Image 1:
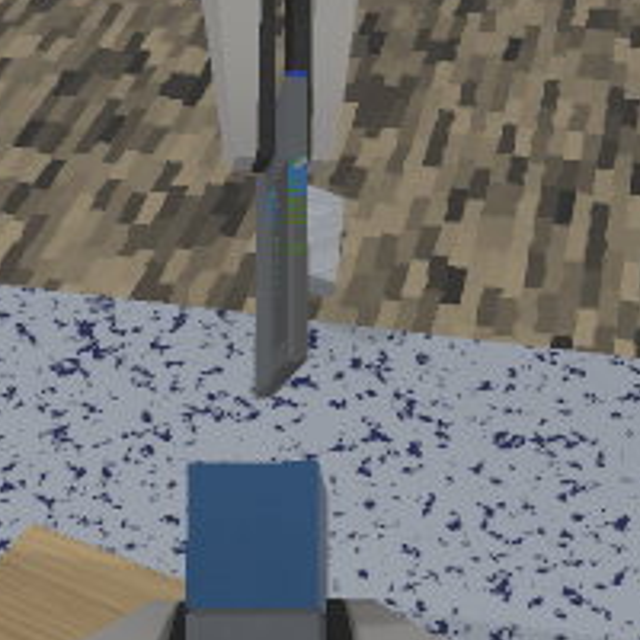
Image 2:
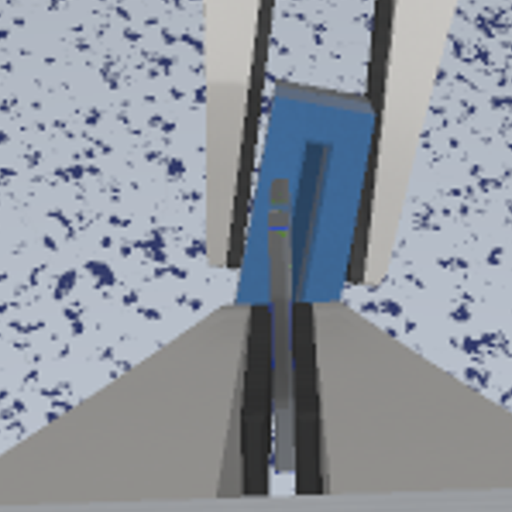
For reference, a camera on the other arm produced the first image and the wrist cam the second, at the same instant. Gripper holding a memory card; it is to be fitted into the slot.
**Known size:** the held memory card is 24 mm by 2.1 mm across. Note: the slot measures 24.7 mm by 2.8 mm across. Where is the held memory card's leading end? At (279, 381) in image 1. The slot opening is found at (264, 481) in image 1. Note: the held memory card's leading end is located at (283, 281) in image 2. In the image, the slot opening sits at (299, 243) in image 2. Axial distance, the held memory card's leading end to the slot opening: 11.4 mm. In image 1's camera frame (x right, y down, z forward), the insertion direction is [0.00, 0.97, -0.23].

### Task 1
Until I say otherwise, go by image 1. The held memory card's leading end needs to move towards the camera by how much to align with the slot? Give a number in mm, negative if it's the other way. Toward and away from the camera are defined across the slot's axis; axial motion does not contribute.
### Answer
2.6
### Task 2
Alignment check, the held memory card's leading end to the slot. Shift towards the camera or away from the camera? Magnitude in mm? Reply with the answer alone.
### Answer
Towards, 2.6 mm
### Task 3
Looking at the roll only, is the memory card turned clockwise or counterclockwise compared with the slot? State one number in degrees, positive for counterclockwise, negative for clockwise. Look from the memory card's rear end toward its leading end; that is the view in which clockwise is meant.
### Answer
12.4
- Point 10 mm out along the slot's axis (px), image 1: (264, 389)
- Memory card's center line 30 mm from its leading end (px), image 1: (280, 124)
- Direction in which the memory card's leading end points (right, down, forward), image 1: [0.00, 0.97, -0.23]
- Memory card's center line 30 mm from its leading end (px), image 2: (282, 345)
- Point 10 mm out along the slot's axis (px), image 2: (299, 259)
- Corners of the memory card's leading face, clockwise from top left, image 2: (271, 179), (289, 178), (295, 384), (277, 385)
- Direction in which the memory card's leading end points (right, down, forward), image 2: [-0.01, 0.00, 1.00]
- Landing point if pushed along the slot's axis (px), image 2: (283, 262)
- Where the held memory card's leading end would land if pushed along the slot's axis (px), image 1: (279, 483)
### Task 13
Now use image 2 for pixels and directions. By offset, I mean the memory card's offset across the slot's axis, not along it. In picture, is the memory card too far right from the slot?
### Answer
No
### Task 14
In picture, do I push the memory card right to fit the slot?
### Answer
Yes
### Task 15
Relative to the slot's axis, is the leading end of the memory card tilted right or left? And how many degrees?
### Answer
0.0 degrees
